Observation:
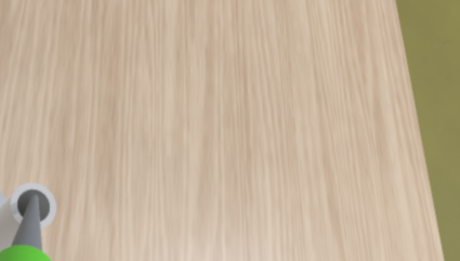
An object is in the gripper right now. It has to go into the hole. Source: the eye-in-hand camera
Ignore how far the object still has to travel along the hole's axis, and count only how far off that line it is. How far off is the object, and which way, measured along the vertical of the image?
2.0 mm toward the top
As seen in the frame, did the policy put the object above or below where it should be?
Above
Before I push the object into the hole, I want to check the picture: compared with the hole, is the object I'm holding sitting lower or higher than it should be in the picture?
higher
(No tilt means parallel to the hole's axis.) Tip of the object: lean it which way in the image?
Left
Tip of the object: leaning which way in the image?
Right
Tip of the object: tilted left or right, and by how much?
Right by 16°
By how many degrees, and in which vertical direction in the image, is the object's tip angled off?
38° up
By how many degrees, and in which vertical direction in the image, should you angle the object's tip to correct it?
38° down
